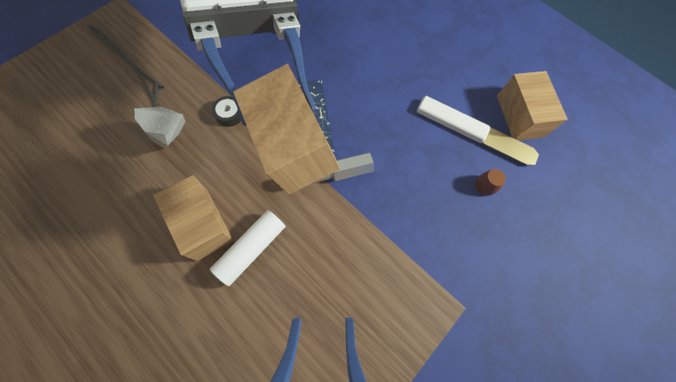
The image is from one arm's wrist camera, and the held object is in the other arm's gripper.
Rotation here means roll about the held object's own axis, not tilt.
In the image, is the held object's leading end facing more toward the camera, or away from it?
toward

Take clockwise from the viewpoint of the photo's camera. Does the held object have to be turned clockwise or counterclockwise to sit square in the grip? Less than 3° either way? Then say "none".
clockwise

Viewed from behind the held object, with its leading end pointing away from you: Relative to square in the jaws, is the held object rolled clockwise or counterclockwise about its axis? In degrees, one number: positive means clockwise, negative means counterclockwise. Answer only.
21
